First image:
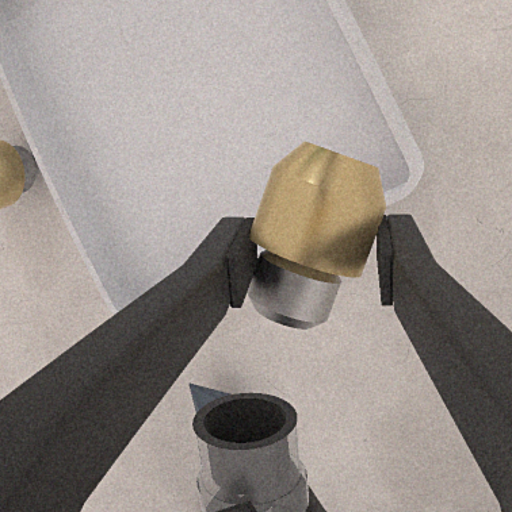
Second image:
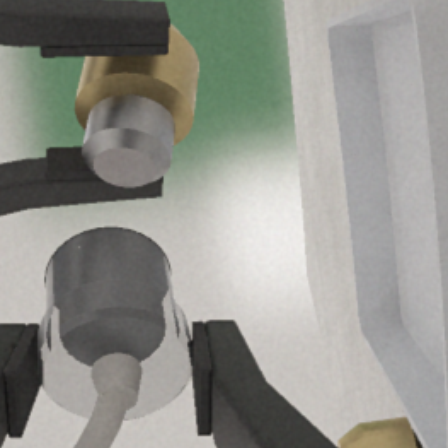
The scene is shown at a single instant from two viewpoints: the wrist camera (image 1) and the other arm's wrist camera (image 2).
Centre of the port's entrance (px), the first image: [244, 419]
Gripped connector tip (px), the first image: [283, 317]
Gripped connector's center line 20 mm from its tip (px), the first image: [314, 227]
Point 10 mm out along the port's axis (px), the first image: [240, 380]
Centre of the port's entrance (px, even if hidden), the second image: [108, 279]
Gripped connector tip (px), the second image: [124, 167]
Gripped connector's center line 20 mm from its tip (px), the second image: [137, 93]
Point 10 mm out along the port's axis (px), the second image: [105, 246]
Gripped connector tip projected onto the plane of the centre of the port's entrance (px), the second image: [133, 235]
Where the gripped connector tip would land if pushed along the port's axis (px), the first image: [289, 409]
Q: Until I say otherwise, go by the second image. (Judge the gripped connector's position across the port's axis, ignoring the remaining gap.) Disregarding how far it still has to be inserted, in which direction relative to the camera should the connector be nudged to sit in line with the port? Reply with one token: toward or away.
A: away
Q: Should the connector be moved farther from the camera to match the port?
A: Yes
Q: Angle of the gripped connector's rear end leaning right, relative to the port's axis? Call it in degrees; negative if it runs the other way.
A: 12.5
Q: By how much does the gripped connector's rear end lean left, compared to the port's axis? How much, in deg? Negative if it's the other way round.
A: -12.5
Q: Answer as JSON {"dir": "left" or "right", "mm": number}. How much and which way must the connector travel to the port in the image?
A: {"dir": "left", "mm": 5}
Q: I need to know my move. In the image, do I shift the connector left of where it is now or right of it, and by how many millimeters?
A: Left of it, 5 mm
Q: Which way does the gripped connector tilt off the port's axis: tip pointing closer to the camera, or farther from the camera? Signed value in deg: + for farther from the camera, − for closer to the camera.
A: 20.4
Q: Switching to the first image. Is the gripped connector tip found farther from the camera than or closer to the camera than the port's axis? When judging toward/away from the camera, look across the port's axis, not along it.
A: Farther
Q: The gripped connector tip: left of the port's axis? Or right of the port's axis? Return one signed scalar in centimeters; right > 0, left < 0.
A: 1.0
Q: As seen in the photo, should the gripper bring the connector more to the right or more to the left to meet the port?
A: It should bring it more to the left.
